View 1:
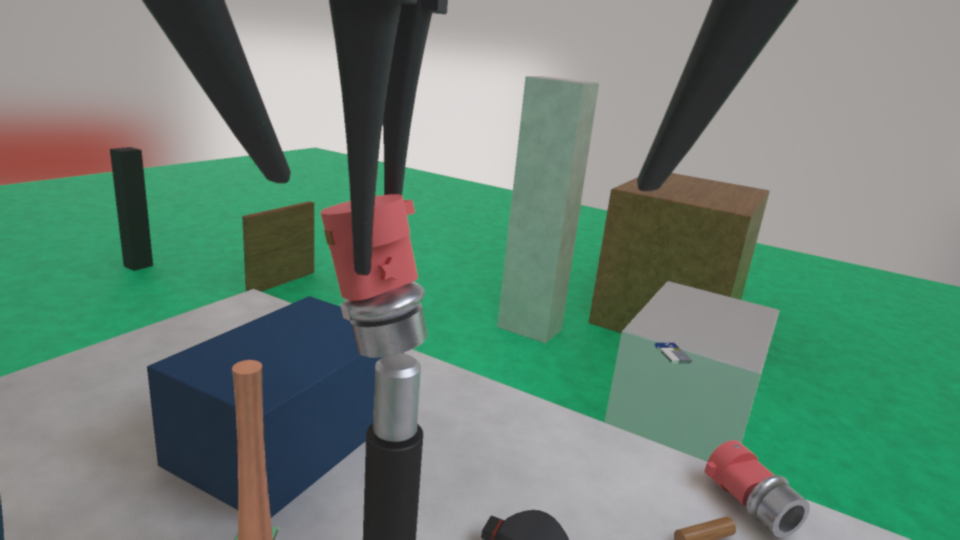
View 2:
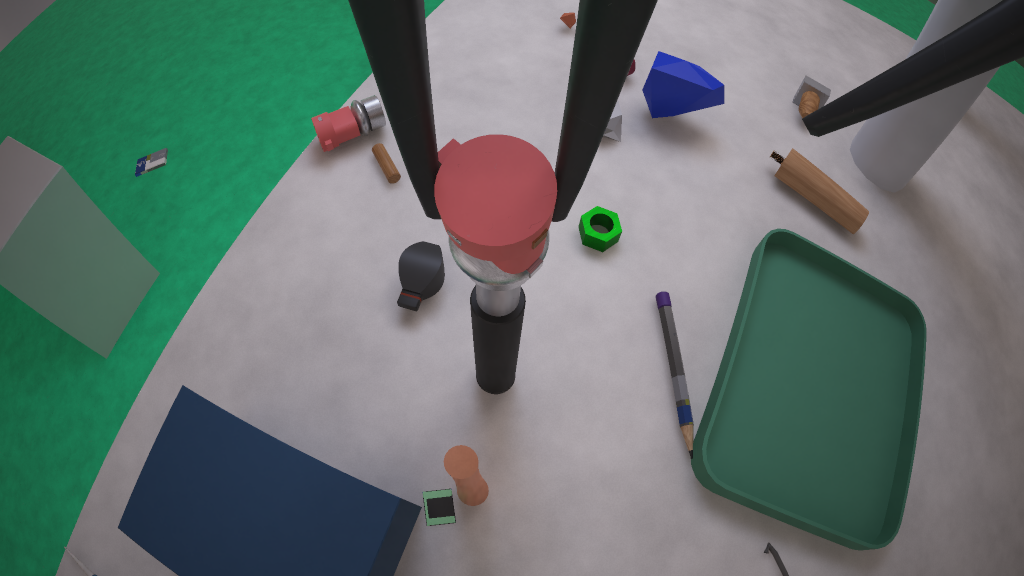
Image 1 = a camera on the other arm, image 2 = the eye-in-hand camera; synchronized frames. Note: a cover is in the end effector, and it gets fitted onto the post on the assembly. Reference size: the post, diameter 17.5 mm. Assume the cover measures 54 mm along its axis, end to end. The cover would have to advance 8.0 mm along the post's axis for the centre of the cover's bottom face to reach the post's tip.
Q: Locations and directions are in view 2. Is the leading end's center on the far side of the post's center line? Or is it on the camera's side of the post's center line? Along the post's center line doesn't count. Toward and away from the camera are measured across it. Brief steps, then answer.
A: View 2: leading end at (500, 252), post at (499, 258)
View 1: leading end at (392, 342), post at (398, 361)
Let g be the gap along the axis, d the offset away from view 2's camera, and s the offset to the right in view 2
s ≈ 0.2 mm
In view 2 it looks 2.0 mm out along the axis: 0.52 g + 0.86 d = 2.0
In view 1 it looks 7.2 mm out along the axis: 0.87 g - 0.12 d - 0.47 s = 7.2
Solving: g = 8.0 mm, d = -2.5 mm
So: camera's side

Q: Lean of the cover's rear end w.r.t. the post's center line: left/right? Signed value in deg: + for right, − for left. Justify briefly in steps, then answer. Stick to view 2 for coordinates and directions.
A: Leading end at (500, 252)
50 mm back along its center line: (495, 193)
If it were straight, that would be at (503, 149)
The difference has a component of 6.1 px left
At about 4.02 px/mm, that's 6.1 / 4.02 = 1.5 mm
Its rear end leans asin(1.5 / 50) = 2° that way, so its leading end points right
So: -2

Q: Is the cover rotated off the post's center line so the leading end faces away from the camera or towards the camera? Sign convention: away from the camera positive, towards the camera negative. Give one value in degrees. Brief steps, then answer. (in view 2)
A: If it were straight, the cover would be seen about 32° from end-on
It's seen about 17° from end-on
Its rear end leans 32 - 17 = 15° towards the camera, so its leading end points away from the camera
So: 15
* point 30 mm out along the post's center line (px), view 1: (402, 289)
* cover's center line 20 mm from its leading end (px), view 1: (381, 292)
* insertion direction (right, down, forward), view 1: [-0.09, 0.93, 0.34]
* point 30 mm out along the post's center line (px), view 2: (500, 206)
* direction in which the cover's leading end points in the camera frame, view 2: [0.00, 0.22, 0.98]
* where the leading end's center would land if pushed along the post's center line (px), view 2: (499, 264)
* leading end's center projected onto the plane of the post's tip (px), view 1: (392, 360)
